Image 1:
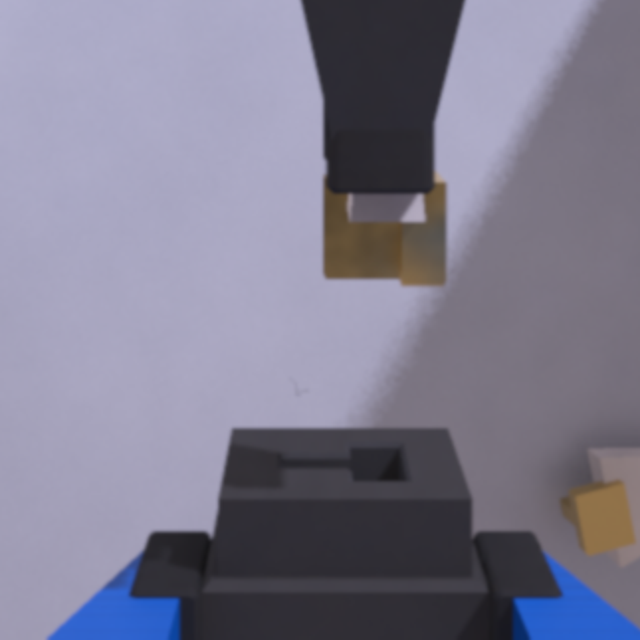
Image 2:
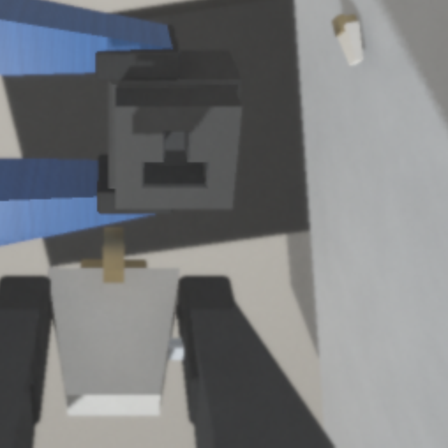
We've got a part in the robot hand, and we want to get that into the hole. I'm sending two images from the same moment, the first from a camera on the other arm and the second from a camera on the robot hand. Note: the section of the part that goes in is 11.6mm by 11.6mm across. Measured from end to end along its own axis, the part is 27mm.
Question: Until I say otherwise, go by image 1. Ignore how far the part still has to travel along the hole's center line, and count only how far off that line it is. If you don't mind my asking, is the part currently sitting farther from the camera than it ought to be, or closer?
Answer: closer
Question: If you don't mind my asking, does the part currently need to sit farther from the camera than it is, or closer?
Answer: farther
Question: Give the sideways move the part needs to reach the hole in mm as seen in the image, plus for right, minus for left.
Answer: -4.0 mm
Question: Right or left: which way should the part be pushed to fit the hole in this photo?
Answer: It should be pushed to the left.
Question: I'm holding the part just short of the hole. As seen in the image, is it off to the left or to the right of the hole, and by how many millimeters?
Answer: To the right, 4.0 mm
